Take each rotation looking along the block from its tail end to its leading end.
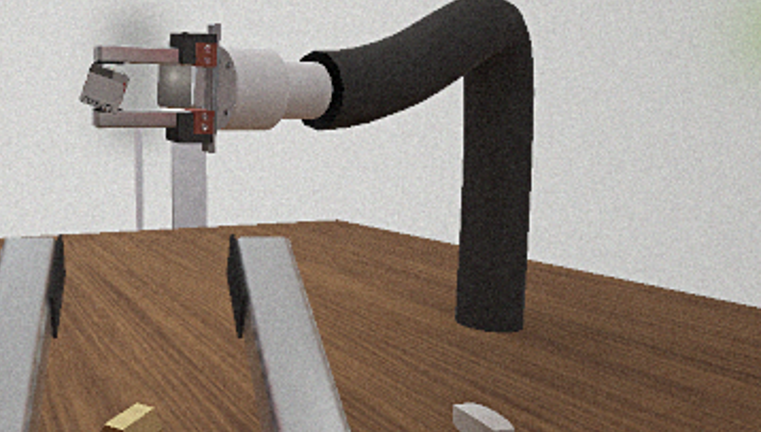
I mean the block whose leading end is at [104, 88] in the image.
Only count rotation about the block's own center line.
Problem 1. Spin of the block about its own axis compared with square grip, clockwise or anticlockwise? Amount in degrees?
anticlockwise, 18.0°
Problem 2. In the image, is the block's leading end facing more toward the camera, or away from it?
toward
